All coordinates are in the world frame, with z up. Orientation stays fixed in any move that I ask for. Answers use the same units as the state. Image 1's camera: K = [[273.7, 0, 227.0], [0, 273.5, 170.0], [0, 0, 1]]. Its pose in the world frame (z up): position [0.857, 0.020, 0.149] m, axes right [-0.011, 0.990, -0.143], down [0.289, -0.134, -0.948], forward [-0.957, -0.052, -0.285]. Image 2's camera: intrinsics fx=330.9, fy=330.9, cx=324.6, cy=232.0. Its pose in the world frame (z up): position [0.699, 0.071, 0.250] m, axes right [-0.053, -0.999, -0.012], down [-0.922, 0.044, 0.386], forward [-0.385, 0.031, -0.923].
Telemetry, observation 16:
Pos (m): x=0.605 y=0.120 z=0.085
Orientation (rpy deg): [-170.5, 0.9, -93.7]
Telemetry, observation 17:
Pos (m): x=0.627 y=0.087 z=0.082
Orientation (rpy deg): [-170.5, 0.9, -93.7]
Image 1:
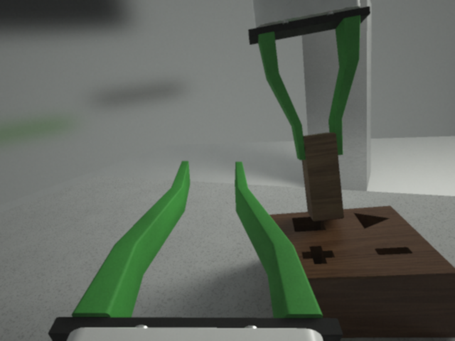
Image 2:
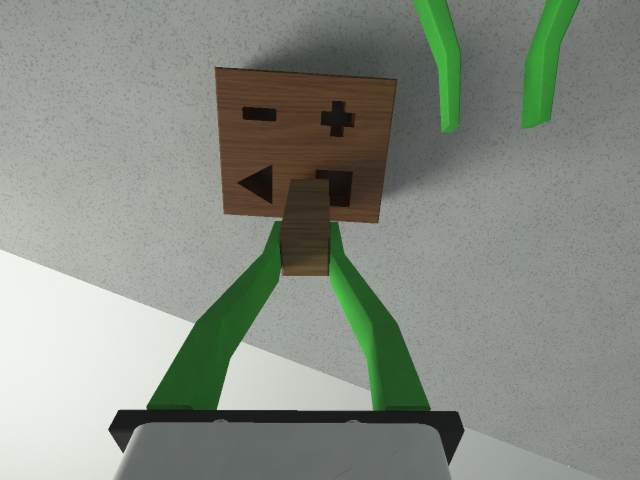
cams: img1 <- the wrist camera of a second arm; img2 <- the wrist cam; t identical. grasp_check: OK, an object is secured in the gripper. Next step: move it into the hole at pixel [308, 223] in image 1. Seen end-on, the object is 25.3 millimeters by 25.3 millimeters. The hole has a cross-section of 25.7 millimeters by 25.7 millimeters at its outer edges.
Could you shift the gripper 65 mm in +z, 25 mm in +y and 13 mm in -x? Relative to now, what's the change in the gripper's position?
x=-0.013 y=0.025 z=0.065
